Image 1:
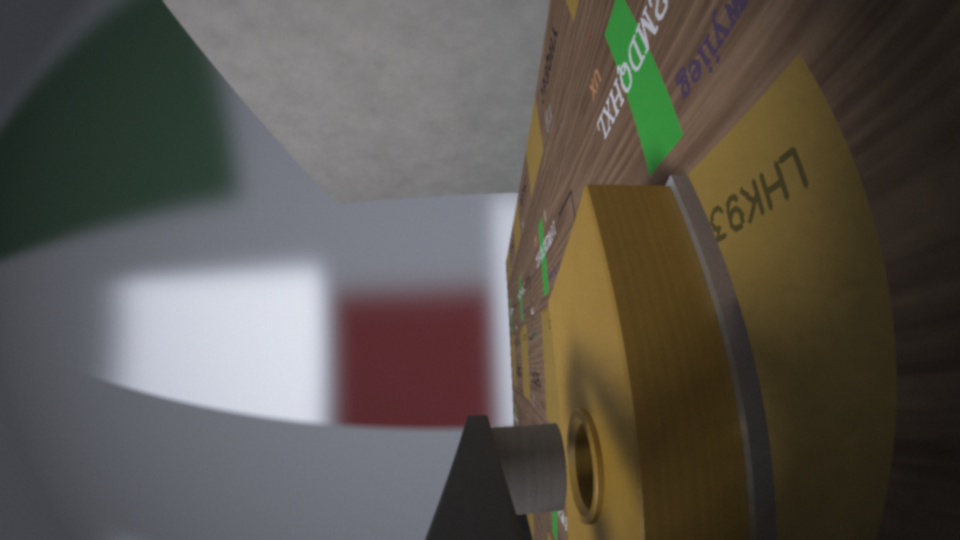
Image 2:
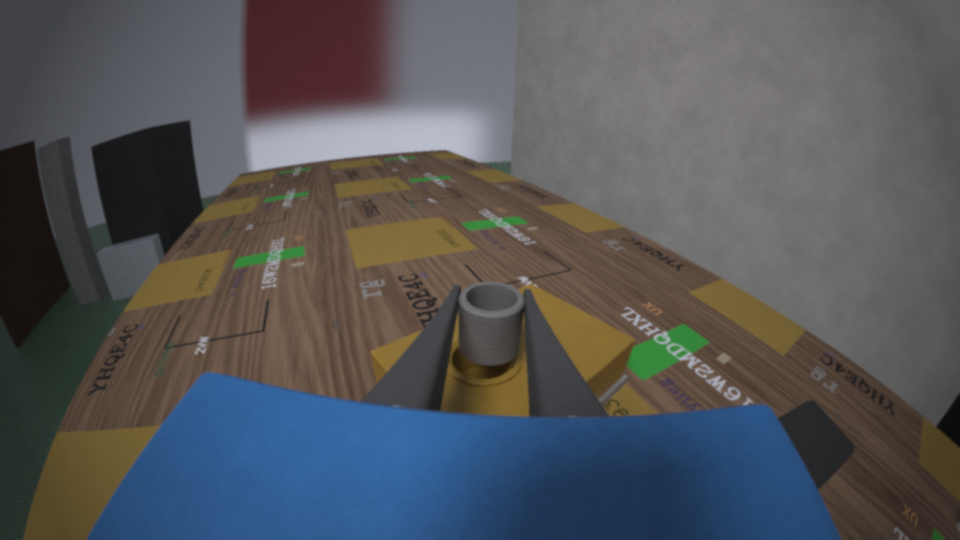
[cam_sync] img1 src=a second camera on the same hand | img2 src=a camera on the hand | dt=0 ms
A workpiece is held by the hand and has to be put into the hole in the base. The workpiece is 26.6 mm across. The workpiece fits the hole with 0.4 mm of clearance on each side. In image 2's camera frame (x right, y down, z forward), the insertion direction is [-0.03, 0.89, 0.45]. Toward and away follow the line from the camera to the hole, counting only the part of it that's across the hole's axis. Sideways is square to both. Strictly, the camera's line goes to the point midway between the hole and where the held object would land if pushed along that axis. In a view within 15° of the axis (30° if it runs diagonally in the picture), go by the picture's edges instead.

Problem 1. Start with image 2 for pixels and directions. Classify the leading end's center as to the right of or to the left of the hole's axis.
right

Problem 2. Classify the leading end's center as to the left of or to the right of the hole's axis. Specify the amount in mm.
right, 3 mm

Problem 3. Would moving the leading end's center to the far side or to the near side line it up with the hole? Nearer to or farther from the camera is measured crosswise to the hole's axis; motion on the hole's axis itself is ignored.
far side

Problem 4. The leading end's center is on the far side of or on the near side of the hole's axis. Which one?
near side

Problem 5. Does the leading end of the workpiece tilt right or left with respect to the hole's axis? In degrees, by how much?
0°

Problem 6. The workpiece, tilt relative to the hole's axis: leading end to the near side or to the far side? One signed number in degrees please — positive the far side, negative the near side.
0

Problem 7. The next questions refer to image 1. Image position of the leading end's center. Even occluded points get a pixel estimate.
(557, 466)

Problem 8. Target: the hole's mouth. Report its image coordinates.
(579, 467)

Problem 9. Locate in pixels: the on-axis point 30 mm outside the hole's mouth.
(478, 475)

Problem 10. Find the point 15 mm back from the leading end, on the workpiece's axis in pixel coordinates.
(505, 470)

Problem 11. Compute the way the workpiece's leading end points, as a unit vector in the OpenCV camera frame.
[1.00, -0.05, -0.01]

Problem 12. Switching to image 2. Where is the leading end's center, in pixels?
(489, 345)

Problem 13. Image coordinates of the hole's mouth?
(482, 355)

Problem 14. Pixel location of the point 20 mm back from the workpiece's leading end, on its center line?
(491, 306)

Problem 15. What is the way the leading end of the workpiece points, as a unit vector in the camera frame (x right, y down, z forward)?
[-0.03, 0.89, 0.45]

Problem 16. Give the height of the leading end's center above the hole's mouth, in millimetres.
7 mm

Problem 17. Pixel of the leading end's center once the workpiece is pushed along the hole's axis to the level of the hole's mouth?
(488, 357)

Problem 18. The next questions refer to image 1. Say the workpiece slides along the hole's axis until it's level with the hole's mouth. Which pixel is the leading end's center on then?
(581, 463)

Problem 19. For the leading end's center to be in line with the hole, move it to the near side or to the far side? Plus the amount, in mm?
far side, 3 mm
